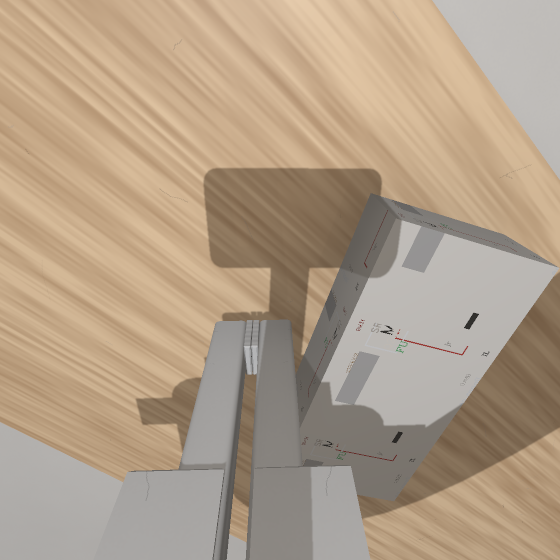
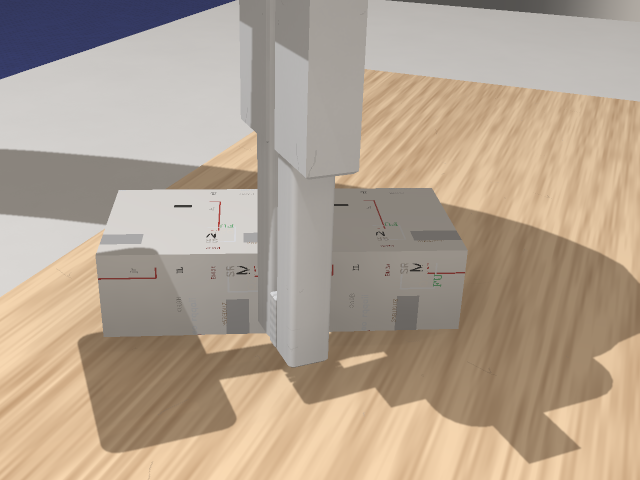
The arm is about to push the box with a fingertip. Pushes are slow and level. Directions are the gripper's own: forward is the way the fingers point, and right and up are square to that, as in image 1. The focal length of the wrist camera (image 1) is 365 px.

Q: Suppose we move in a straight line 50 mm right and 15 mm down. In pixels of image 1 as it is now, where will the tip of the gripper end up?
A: (375, 359)

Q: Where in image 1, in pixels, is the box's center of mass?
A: (383, 364)

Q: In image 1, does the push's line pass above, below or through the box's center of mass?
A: Through it

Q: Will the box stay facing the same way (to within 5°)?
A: Yes.

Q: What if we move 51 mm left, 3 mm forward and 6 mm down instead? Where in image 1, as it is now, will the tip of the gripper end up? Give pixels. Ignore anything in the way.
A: (131, 344)

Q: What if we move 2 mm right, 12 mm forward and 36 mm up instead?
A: (255, 238)
